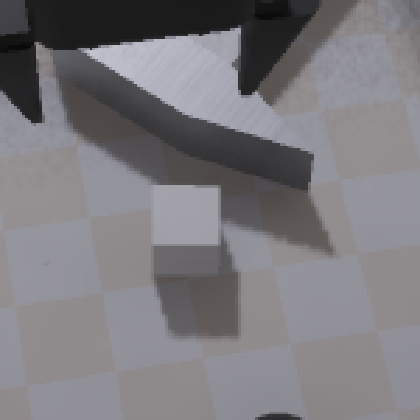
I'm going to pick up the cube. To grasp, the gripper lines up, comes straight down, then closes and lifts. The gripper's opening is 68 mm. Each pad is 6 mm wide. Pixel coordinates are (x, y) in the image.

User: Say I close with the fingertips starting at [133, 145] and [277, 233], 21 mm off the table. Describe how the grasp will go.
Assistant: It slips out as the fingers close.
